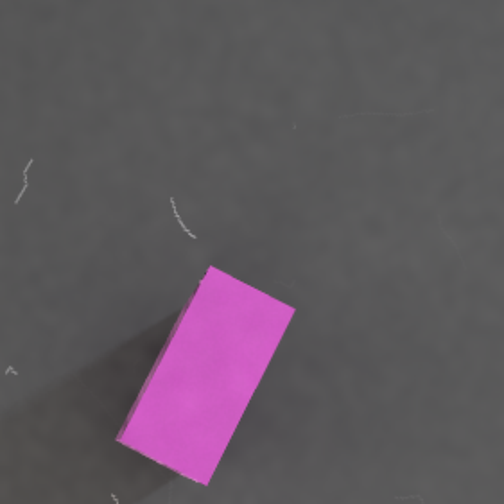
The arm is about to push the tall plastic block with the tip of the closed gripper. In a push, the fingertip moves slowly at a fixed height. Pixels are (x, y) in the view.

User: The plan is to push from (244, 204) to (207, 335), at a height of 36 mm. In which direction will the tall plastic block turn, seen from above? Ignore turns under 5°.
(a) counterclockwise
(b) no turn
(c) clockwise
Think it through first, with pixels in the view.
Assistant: In the view, it goes mostly down.
The center of mass is at (193, 383).
The push's line passes through the center of mass.
Pushing down, through the center of mass, slides it with almost no turn.
Answer: b
